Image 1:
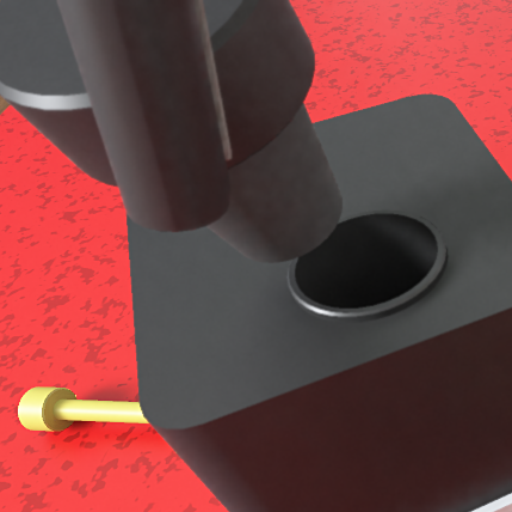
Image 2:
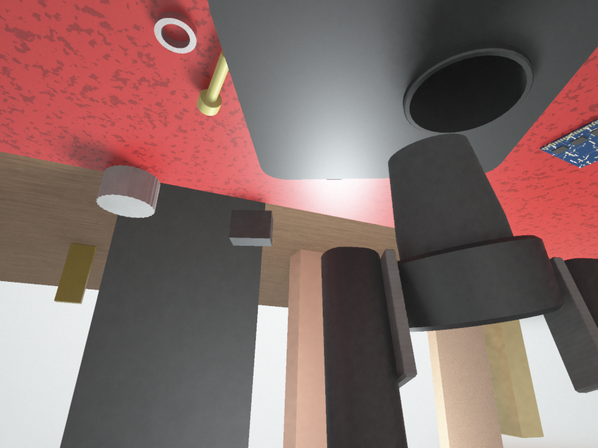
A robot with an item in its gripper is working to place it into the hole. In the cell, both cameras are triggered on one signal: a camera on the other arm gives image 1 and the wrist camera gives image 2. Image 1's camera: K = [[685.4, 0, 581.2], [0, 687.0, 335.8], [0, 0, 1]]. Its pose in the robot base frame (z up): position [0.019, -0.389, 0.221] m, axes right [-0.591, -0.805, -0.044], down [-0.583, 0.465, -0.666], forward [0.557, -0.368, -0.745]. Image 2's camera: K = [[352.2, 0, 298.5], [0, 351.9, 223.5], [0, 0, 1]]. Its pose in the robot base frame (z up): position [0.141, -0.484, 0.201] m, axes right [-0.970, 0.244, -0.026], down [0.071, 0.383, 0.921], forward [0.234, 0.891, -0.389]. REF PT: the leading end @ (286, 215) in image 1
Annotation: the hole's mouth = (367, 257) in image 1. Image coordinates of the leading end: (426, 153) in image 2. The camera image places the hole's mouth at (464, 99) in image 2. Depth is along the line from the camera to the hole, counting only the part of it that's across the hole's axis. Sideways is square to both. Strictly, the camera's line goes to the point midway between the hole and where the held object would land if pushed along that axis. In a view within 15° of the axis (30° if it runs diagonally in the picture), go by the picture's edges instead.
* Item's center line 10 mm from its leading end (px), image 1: (257, 176)
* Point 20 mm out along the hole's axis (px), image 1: (332, 163)
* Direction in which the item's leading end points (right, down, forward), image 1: [0.10, 0.47, 0.87]
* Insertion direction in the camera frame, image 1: [0.04, 0.67, 0.74]
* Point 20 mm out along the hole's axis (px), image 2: (479, 170)
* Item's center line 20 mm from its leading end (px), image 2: (447, 227)
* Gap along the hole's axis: 8.5 mm
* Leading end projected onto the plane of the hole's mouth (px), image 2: (423, 127)
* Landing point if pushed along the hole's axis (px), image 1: (303, 252)
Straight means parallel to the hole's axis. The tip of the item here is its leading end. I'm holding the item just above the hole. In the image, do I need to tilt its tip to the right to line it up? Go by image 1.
No
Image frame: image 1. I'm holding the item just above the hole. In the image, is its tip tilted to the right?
Yes
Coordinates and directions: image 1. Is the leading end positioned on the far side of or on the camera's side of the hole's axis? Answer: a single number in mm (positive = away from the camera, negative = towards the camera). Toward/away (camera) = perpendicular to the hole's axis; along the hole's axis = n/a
7.6
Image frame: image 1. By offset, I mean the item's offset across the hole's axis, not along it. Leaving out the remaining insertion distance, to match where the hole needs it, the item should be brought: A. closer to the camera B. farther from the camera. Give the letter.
A
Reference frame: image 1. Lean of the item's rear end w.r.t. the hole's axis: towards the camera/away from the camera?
Towards
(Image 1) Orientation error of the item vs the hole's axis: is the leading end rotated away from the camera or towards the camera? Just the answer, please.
Away
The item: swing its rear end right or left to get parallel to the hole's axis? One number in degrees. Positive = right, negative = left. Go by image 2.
-6
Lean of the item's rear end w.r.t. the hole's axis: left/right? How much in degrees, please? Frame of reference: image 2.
6 degrees right
